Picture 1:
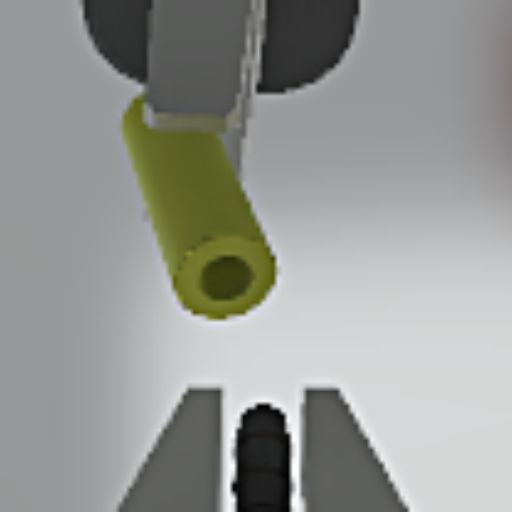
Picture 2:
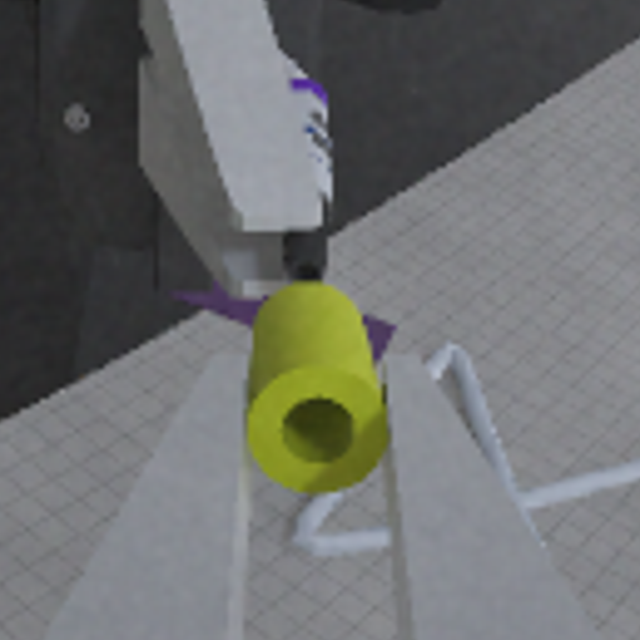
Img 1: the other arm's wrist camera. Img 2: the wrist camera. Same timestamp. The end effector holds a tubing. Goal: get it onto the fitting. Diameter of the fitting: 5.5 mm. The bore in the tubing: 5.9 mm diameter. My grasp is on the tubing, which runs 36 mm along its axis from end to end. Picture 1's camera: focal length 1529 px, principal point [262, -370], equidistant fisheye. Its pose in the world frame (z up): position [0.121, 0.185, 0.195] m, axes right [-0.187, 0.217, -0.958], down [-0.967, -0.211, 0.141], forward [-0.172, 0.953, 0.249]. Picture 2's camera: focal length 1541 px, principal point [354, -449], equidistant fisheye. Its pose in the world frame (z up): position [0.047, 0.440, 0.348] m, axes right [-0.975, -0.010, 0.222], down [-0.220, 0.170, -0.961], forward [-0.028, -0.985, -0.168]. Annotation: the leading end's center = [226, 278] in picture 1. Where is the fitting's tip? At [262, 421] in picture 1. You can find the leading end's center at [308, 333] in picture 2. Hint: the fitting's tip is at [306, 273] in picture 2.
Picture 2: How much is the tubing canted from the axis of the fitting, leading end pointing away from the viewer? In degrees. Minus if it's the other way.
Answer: 13
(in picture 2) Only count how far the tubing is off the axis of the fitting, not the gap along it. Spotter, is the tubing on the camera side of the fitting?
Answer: Yes
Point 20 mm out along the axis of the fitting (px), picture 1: [262, 300]
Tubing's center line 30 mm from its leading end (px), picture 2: [316, 411]
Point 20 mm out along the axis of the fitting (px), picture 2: [308, 348]
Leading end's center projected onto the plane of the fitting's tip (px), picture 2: [306, 244]
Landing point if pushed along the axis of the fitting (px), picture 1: [220, 420]
